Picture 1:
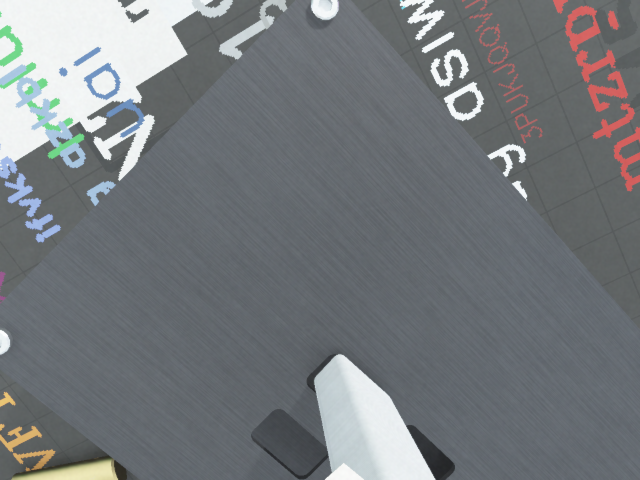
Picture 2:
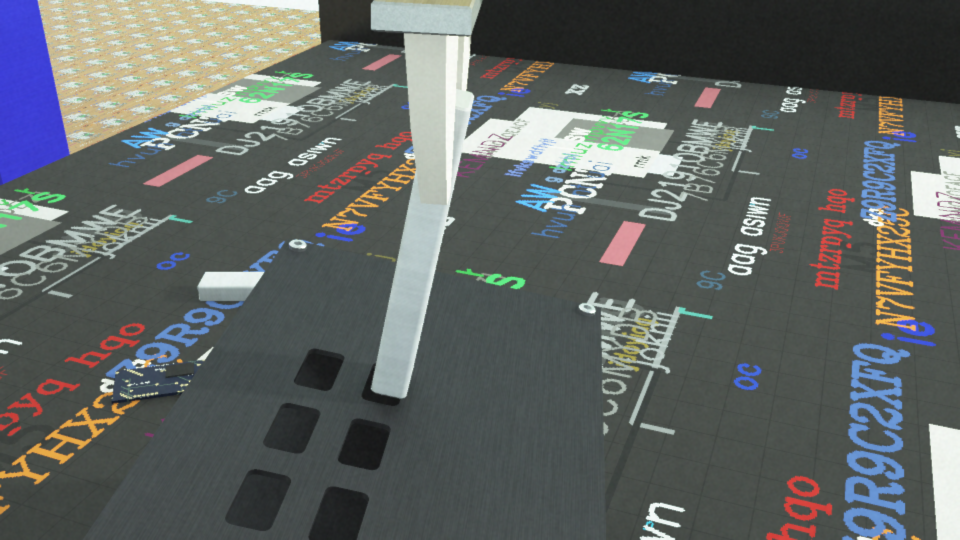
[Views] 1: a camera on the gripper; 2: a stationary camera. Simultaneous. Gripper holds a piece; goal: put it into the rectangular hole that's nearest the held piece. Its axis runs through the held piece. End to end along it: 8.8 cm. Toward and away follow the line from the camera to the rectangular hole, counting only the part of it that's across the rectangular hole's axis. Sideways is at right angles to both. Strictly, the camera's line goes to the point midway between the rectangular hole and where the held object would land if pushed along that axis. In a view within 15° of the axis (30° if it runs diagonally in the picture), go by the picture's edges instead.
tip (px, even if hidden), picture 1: (352, 390)
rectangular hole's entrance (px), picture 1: (345, 391)
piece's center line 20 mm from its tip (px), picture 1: (365, 423)
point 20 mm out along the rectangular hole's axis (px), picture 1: (359, 430)
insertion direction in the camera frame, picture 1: [-0.11, -0.17, 0.98]
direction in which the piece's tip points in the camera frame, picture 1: [-0.08, -0.11, 0.99]
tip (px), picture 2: (392, 379)
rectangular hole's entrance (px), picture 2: (385, 383)
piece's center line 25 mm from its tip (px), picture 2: (407, 307)
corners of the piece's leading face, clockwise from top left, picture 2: (381, 361), (410, 368), (403, 399), (372, 392)
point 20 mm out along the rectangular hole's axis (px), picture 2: (395, 327)
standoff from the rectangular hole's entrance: 2.0 mm
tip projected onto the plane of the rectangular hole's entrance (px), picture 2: (391, 385)
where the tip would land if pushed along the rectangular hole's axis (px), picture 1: (351, 386)

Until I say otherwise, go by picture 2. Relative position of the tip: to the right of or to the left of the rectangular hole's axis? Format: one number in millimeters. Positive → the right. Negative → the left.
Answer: +1.8

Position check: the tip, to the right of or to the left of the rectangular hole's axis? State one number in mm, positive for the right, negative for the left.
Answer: +1.8

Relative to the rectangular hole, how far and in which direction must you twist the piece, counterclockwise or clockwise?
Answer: Twist it 2° clockwise.

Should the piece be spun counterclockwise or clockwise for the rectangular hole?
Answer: Clockwise

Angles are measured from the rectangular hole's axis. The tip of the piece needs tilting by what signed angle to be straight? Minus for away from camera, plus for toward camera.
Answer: -4°

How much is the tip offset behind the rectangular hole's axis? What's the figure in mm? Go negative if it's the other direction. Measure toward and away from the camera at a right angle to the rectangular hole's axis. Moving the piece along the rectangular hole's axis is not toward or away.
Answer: -0.4

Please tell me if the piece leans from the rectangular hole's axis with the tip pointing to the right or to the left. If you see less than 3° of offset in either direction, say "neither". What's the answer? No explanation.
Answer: neither

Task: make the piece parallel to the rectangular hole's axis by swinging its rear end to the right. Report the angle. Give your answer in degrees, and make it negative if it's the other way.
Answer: -2
